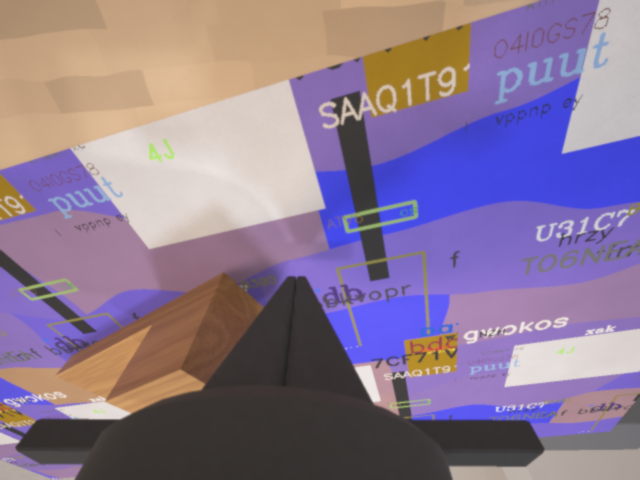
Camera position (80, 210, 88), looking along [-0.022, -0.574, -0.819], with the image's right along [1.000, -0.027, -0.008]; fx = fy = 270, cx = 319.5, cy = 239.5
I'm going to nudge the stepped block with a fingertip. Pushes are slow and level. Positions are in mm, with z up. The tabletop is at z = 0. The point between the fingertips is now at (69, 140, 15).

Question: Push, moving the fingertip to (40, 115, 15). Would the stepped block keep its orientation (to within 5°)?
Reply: Yes.

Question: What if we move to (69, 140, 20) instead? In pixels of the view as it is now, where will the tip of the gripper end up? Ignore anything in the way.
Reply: (296, 293)

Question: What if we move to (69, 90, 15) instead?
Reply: (305, 358)

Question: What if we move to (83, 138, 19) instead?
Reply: (334, 294)
